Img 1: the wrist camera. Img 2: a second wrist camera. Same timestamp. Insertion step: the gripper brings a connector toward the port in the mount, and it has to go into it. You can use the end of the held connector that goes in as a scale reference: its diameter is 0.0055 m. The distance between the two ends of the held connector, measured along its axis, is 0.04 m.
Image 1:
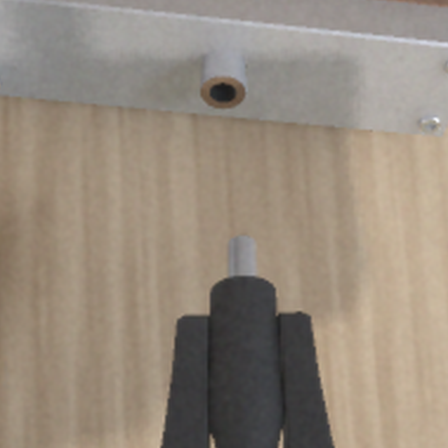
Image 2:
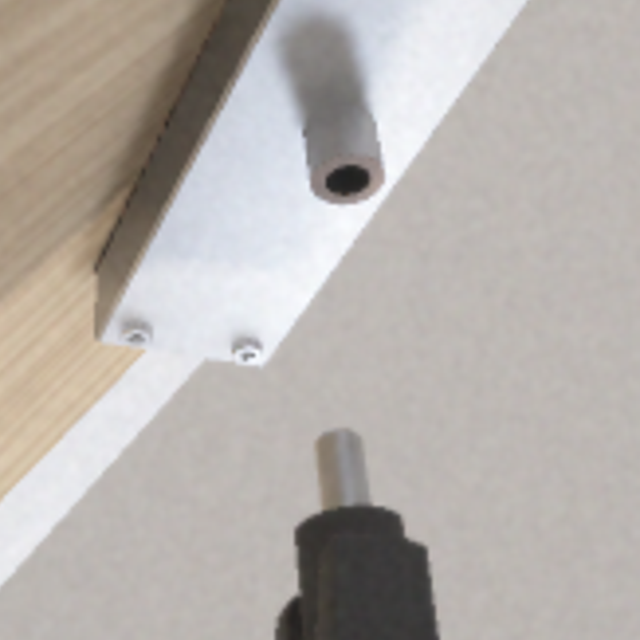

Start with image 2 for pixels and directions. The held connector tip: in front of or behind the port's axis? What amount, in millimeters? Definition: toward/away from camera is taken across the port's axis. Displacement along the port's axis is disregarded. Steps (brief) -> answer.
Image 2: leading end at (337, 436), port at (347, 180)
Image 1: leading end at (241, 240), port at (223, 92)
Let g be the gap along the axis, d the offset away from image 2's camera, and s the offset to the right in image 2
s ≈ -5.7 mm
In image 2 it looks 28.4 mm out along the axis: 0.76 g + 0.65 d + 0.02 s = 28.4
In image 1 it looks 4.3 mm across the axis (right is positive): 0.91 d - 0.42 s = 4.3
Solving: g = 35.7 mm, d = 2.1 mm
Answer: 2.1 mm behind
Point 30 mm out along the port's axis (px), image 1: (220, 201)
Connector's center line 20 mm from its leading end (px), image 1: (244, 341)
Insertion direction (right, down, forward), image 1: [0.00, -0.70, 0.72]
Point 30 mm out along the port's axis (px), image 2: (379, 374)
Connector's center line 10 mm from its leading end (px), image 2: (347, 519)
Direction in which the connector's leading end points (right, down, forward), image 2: [-0.11, -0.77, 0.63]
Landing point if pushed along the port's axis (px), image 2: (306, 196)
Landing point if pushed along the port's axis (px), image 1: (241, 107)
